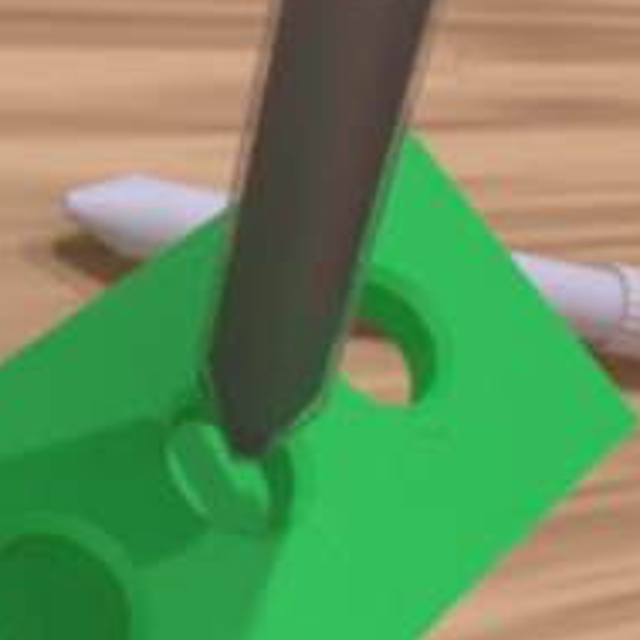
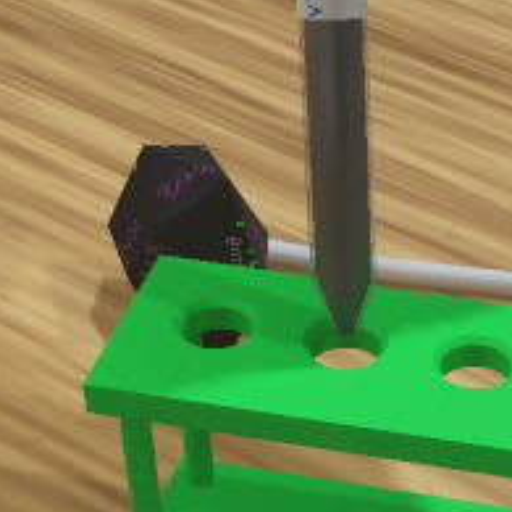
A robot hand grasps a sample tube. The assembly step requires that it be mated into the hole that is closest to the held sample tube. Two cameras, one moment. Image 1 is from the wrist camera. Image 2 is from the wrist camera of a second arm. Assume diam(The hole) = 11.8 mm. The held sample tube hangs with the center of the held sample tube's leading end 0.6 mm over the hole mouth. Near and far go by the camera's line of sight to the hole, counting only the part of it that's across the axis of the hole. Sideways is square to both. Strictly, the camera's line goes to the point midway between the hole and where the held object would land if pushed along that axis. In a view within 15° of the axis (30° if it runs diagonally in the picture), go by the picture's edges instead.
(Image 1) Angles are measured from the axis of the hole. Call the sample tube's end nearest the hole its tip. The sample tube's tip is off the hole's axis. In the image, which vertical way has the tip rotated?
Down

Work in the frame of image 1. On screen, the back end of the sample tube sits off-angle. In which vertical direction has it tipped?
Up

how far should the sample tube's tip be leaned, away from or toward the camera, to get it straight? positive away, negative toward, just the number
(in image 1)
-6°

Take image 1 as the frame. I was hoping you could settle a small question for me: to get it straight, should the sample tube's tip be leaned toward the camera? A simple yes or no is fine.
Yes
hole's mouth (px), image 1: (238, 458)
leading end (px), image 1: (244, 453)
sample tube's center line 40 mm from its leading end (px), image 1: (342, 58)
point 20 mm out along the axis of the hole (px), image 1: (370, 335)
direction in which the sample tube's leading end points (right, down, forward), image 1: [-0.24, 0.46, 0.85]
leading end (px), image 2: (346, 338)
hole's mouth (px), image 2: (345, 341)
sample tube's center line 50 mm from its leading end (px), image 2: (332, 15)
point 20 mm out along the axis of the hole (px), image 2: (343, 236)
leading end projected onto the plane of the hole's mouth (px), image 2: (346, 342)
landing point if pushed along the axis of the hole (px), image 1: (241, 457)

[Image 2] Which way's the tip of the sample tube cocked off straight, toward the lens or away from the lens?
Toward

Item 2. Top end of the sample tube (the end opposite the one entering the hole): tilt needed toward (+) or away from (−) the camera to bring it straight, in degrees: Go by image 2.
21°

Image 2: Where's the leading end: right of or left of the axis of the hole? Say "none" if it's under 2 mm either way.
none
